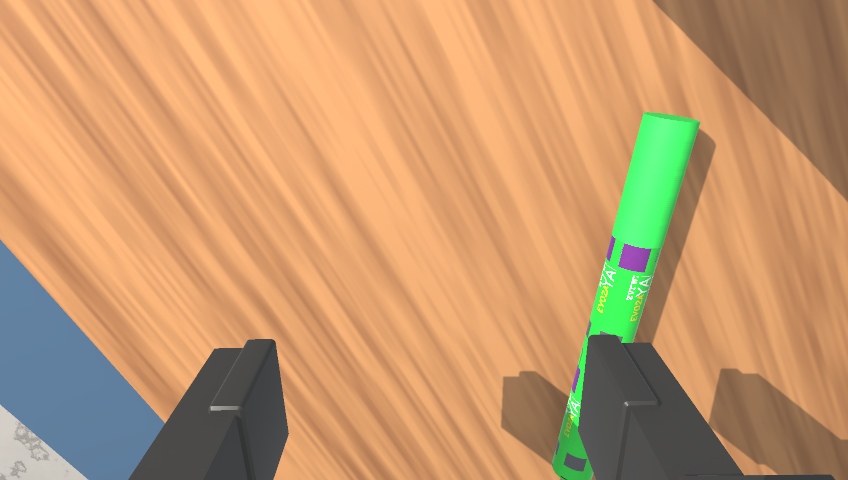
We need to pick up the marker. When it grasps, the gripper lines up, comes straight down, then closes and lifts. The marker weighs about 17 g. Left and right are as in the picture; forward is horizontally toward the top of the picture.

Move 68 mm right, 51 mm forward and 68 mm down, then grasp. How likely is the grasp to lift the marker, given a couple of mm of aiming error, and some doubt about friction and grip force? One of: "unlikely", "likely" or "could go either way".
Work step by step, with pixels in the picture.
Open fingertips: (548, 106) and (765, 102)
Their height above the table: 8 mm
Way in: clear.
The fingers overlap it by 8 mm from their tips.
Width at the pads: 16 mm
Once gripped, the pads press on it about 5° from head-on.
Weight: about 17 g
Center of mass: (615, 316), 67 mm horizontally from the middle of where it's gripped
The pads can hold that.
Answer: likely

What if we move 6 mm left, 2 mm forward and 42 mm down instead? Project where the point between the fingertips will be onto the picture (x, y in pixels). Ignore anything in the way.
(410, 289)

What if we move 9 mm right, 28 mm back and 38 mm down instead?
(460, 384)

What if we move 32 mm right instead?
(578, 387)

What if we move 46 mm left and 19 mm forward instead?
(208, 308)

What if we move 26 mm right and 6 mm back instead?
(549, 408)

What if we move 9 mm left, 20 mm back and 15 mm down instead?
(396, 414)
